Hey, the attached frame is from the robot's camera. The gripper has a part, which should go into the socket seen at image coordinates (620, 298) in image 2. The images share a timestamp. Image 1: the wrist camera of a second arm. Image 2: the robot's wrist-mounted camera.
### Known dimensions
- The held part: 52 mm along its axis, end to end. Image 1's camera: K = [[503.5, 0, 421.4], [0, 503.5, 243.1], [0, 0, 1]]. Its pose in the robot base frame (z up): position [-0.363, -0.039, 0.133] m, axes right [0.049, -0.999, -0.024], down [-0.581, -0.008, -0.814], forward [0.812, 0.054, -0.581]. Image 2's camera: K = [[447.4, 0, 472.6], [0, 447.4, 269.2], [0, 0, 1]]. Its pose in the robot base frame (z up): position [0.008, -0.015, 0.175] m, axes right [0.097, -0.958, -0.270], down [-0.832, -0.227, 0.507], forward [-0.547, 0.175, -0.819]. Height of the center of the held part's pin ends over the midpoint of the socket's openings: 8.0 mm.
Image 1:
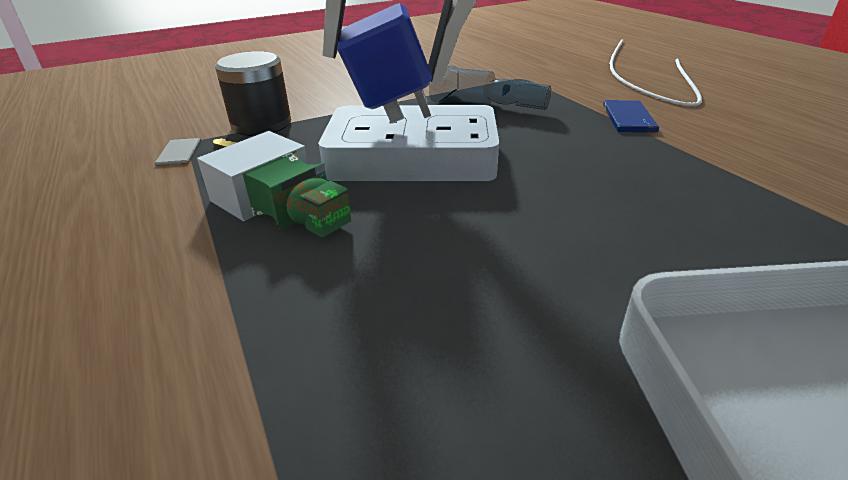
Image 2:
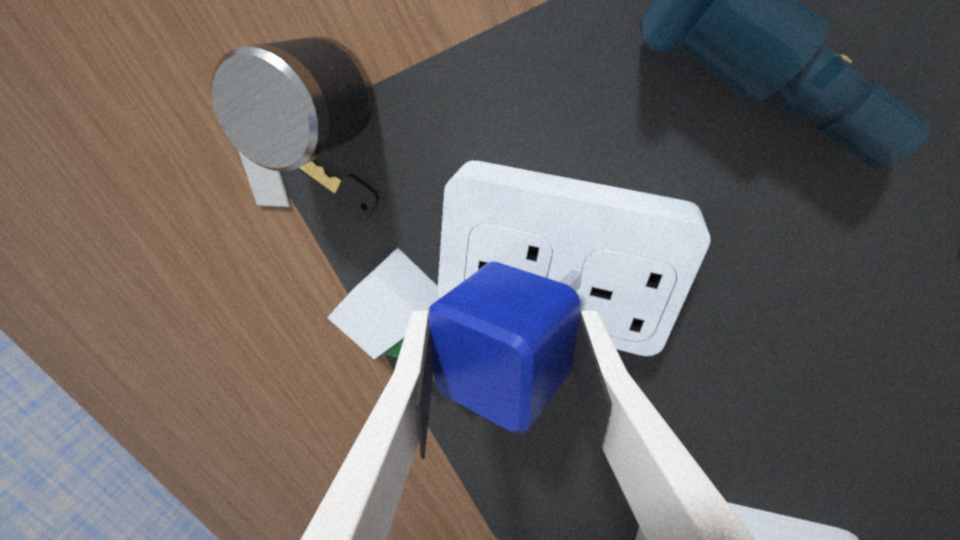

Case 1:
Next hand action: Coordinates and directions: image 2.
Tilt the part's rear end 20° to the right, pivoting on its tip. Turn it 8° clockwise, as seen from its rear end. Shift the part 26 mm to the right and 3 mm further from the camera. Then slide it straight in.
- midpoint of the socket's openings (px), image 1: [456, 128]
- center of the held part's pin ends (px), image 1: [410, 115]
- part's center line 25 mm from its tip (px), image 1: [392, 73]
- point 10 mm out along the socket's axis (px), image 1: [457, 111]
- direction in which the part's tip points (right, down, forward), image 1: [0.37, 0.75, 0.55]
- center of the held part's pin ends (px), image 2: [551, 294]
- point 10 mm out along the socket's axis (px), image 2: [620, 312]
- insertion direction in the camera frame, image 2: [0.27, -0.51, 0.82]
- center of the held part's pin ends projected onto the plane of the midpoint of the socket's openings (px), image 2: [554, 283]
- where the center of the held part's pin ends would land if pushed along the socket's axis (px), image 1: [410, 128]
